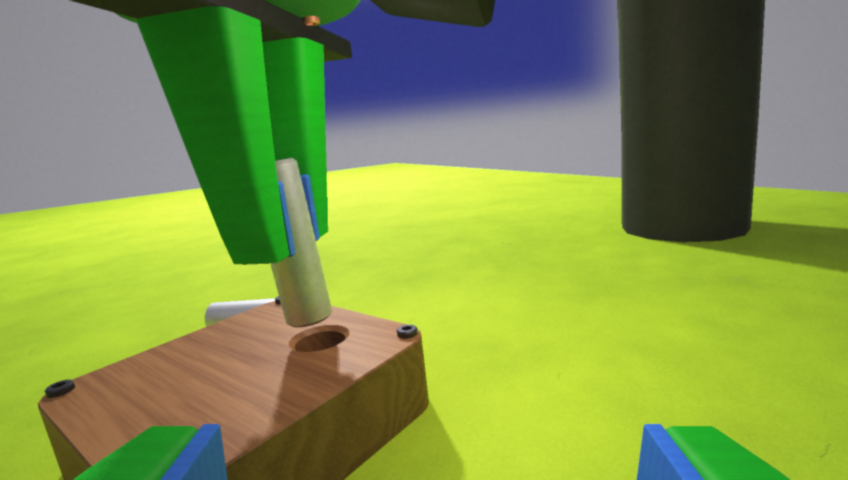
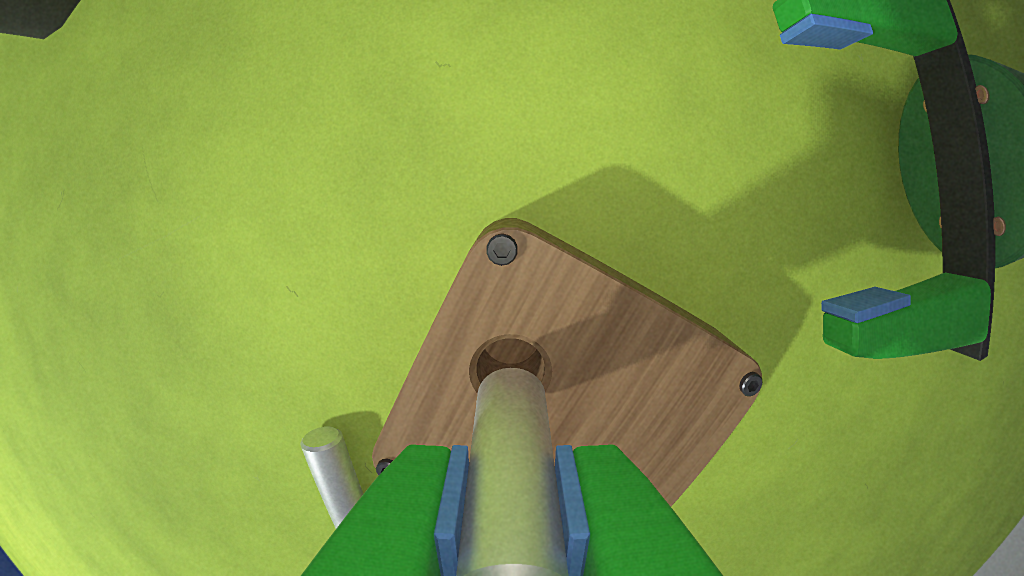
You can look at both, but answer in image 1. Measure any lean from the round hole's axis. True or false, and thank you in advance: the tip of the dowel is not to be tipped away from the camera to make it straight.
False
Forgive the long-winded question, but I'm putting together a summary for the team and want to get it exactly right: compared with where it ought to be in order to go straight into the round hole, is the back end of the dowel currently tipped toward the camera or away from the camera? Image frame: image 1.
Away
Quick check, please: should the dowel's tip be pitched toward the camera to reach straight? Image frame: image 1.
No
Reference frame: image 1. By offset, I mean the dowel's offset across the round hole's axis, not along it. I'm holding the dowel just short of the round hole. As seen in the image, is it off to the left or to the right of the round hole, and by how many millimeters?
To the left, 1.7 mm
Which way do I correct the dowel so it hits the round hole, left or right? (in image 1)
right
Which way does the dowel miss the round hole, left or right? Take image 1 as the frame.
left
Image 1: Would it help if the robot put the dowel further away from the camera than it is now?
No
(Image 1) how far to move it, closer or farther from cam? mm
closer, 0.7 mm
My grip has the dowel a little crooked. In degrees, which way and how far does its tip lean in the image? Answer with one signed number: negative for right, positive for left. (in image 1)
-3.8°
